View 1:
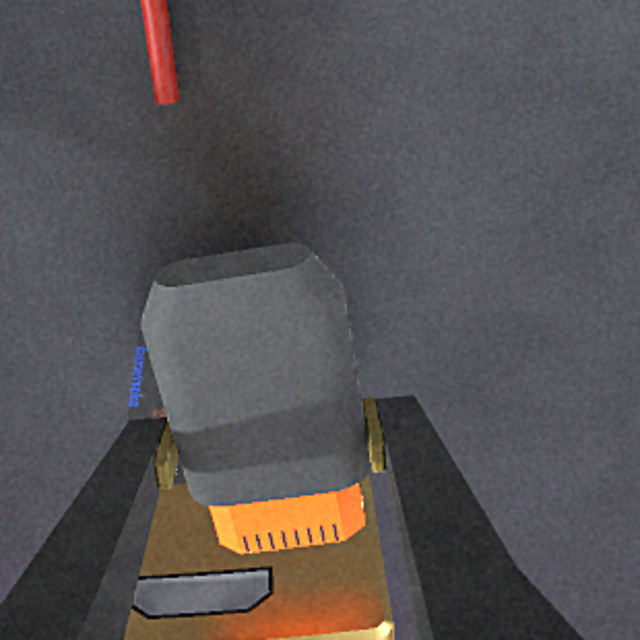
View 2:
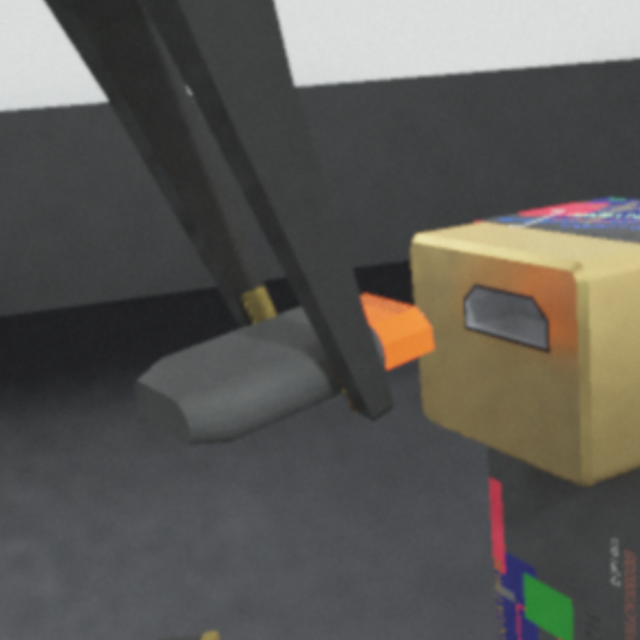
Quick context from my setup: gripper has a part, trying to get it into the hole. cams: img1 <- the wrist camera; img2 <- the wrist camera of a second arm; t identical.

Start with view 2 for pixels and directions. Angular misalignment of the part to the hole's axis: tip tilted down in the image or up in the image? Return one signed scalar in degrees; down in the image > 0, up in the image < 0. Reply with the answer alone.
-7.9

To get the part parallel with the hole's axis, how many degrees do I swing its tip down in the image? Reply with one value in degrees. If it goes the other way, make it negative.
7.9

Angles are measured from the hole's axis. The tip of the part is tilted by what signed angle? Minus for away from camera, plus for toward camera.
-1.9°

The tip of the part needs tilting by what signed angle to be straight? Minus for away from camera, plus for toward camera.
+1.9°

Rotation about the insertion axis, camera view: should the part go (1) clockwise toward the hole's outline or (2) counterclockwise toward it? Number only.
2

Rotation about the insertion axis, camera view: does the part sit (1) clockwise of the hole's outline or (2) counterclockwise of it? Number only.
1

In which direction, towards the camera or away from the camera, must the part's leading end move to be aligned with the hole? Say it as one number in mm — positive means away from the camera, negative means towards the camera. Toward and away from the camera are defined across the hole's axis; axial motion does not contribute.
-16
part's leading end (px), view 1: [292, 532]
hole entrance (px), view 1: [198, 594]
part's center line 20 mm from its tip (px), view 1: [269, 432]
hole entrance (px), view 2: [504, 315]
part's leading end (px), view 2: [394, 318]
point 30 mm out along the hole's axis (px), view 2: [357, 349]
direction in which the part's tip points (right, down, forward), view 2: [0.78, -0.37, 0.50]
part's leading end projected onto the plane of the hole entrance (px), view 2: [450, 306]
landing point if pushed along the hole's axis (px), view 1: [299, 581]

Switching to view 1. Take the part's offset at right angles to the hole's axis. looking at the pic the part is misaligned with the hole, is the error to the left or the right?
to the right

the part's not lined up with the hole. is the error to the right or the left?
to the right

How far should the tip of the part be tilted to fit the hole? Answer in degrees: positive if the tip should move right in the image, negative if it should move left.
-3.0°

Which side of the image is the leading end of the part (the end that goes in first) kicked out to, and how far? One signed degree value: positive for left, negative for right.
-3.0°

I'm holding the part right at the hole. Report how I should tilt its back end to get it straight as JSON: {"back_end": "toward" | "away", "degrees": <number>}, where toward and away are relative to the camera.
{"back_end": "toward", "degrees": 7.6}

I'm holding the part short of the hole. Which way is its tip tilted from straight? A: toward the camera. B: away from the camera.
A
